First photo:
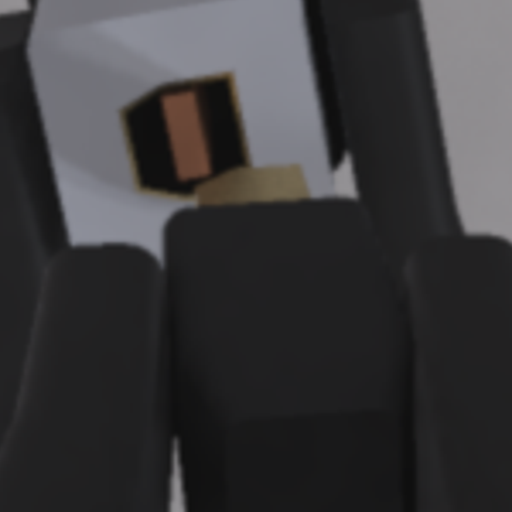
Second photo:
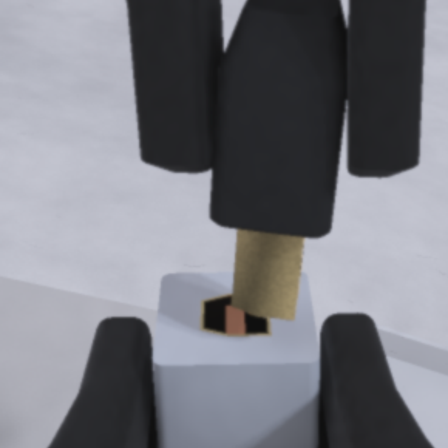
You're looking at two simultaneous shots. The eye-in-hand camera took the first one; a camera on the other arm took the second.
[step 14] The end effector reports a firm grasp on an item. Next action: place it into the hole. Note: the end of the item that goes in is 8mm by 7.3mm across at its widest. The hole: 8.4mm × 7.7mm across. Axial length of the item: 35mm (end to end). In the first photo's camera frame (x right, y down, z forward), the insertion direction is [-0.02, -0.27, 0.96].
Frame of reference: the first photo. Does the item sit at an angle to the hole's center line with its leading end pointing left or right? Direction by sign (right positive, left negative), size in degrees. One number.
-5

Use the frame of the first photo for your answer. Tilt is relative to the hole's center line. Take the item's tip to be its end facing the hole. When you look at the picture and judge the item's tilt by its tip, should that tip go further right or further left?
The tip should go further right.

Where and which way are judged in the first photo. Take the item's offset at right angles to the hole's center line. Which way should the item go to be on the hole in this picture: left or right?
left

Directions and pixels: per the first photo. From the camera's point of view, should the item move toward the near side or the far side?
Toward the near side.

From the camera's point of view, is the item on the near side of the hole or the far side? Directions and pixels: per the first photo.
The far side.

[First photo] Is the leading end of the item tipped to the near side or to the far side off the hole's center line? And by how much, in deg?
far side, 2 degrees

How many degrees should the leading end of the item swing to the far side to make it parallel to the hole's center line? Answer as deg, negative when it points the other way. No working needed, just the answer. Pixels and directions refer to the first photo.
-2

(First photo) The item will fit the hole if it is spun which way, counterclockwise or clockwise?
counterclockwise
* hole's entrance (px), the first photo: [186, 140]
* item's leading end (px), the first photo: [248, 220]
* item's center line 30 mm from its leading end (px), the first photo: [302, 449]
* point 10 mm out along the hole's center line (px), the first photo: [184, 203]
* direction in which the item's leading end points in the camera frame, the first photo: [-0.09, -0.24, 0.97]
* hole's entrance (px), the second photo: [235, 314]
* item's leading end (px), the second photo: [265, 299]
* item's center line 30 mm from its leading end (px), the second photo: [288, 49]
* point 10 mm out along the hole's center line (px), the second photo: [233, 242]
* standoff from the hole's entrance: 0.0050 m
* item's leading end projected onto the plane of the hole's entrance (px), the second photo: [265, 335]
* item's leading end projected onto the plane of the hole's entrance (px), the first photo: [247, 188]

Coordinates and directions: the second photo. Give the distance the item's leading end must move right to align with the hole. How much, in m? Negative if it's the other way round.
-0.0036

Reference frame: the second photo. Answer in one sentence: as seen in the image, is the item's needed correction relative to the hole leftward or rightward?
Its needed correction is leftward.

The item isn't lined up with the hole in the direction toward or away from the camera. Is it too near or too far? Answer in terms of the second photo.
Too near
